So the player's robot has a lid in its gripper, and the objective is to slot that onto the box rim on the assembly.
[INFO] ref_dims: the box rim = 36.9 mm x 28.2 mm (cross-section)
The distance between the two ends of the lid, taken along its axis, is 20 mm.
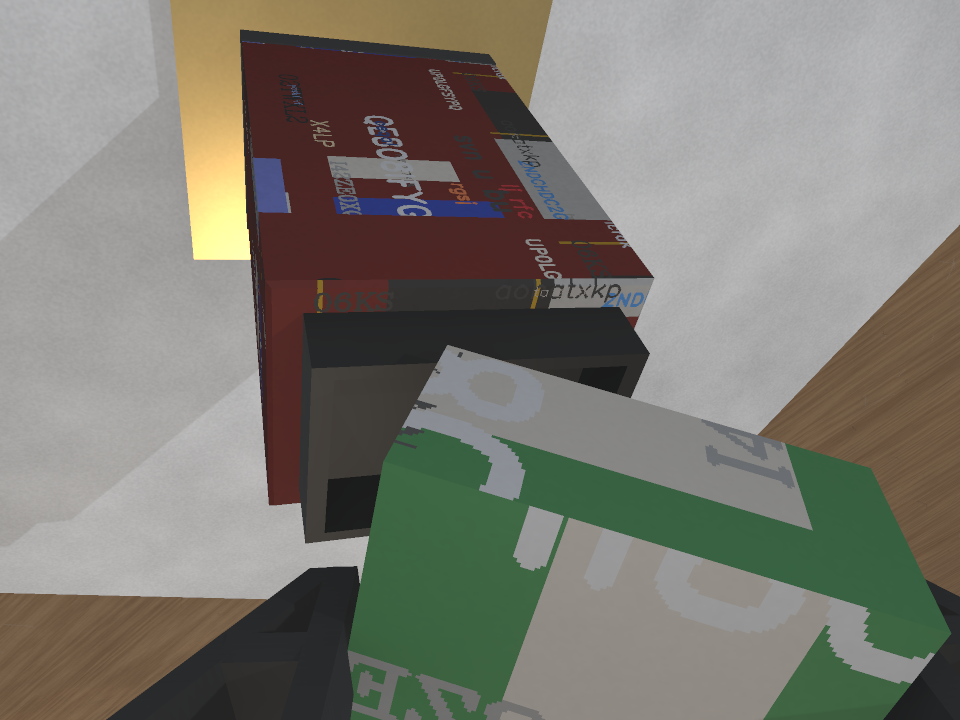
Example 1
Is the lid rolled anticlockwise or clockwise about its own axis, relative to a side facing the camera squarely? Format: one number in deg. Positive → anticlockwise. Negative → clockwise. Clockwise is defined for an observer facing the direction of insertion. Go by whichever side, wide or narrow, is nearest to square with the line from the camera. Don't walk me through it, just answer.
-14.1
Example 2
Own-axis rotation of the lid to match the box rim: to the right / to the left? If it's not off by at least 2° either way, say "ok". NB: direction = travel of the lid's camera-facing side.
Left
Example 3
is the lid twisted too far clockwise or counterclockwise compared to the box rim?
clockwise
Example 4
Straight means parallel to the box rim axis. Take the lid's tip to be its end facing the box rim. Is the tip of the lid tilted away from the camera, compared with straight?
Yes
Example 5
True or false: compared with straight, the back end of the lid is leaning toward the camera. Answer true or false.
true
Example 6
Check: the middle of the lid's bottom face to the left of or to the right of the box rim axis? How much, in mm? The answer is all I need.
10.4 mm right
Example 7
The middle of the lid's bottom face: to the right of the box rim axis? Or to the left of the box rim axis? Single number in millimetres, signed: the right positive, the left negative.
10.4
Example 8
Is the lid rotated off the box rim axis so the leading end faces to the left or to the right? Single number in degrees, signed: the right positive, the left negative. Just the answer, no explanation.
20.0
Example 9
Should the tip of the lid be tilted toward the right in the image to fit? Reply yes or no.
no
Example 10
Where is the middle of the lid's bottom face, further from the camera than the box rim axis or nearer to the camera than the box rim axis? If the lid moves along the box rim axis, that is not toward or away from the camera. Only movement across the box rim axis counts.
Further
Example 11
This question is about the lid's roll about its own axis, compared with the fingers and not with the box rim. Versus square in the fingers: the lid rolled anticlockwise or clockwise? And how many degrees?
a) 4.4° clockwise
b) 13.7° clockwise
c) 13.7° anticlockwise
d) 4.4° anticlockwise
b
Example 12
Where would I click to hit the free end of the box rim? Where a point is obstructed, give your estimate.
[471, 452]
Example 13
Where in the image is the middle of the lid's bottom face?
[604, 530]
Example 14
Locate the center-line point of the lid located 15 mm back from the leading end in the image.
[597, 640]
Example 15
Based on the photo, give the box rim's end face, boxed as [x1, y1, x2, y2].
[305, 353, 650, 543]
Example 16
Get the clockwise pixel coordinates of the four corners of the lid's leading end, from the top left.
[448, 343], [870, 466], [735, 687], [395, 580]
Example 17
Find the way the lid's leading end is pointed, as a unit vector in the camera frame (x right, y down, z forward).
[0.19, -0.45, 0.87]
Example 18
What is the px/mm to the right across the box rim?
8.6
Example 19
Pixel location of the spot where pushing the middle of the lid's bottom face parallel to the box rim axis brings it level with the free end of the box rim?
[560, 437]
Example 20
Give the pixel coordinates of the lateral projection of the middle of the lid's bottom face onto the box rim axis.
[504, 551]
